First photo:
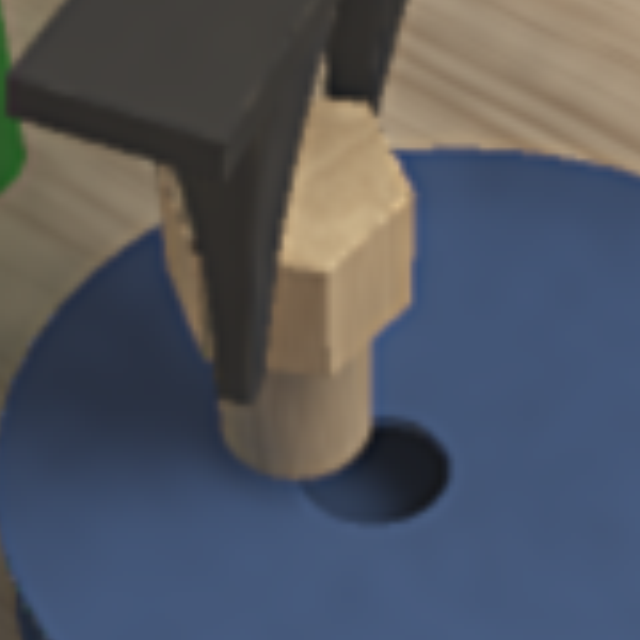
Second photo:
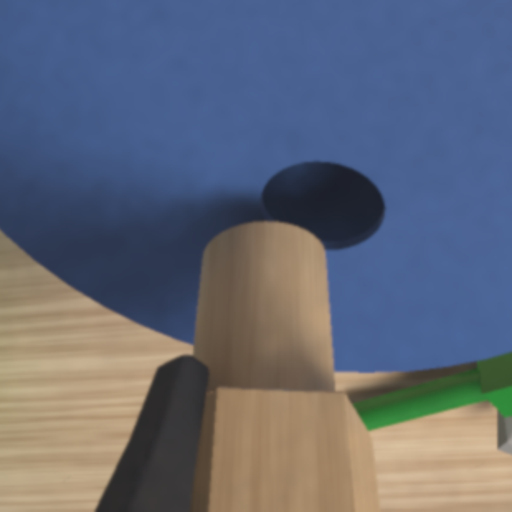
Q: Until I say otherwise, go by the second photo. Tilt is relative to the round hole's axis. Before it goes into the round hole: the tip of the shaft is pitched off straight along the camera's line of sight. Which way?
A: Toward the lens
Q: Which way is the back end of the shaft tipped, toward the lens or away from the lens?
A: Away from the lens
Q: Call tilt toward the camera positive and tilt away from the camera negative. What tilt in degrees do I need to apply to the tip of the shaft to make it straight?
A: -3°
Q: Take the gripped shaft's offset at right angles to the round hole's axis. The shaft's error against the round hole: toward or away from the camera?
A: Away
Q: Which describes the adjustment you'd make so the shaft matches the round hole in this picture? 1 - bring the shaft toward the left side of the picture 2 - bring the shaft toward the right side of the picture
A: 2
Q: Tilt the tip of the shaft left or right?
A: Right
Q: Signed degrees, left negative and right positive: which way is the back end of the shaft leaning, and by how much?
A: +9°
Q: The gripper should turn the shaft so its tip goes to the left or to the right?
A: So the tip goes to the right.
